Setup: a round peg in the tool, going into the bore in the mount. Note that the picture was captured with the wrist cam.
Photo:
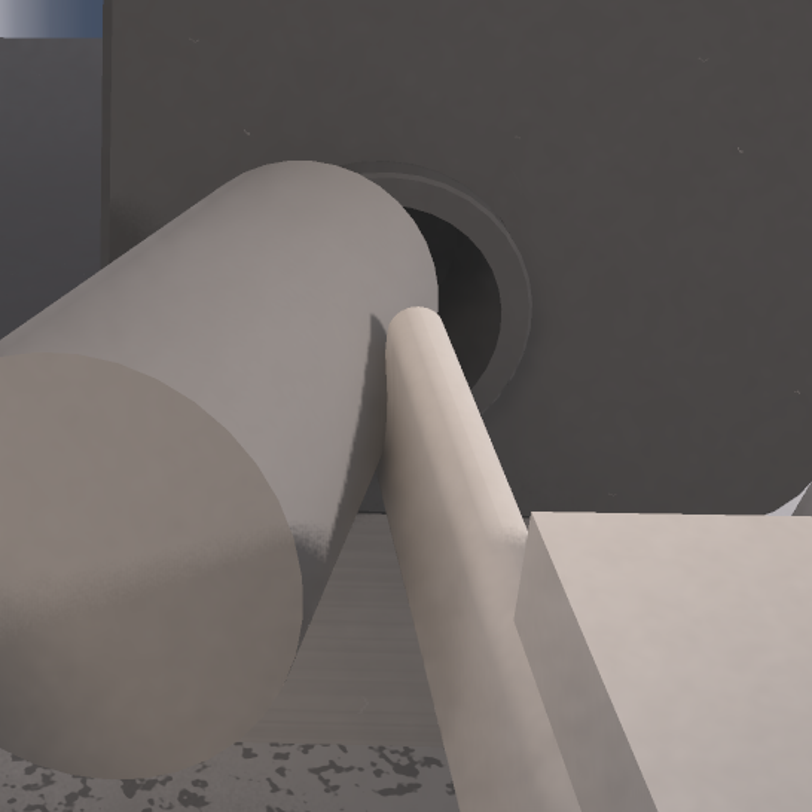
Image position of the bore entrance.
(374, 325)
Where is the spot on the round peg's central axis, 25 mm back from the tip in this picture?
(236, 375)
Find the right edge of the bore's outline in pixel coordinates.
(499, 292)
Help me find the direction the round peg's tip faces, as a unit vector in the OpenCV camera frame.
[0.28, -0.31, 0.91]
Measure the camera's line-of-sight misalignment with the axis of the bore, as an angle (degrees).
26
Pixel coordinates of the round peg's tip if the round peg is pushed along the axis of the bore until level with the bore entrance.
(294, 254)
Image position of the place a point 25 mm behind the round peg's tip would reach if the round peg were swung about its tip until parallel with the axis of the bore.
(327, 421)
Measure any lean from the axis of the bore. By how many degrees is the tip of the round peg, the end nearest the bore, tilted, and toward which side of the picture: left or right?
14° to the right
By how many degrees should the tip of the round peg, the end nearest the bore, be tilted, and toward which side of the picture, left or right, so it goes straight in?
14° to the left
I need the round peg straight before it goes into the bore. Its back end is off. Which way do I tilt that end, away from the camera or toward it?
Away from the camera.
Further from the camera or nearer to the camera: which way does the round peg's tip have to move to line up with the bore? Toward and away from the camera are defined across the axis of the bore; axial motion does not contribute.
further
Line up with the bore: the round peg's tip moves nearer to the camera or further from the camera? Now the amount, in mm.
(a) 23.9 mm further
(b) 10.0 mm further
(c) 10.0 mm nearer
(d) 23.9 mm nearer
b
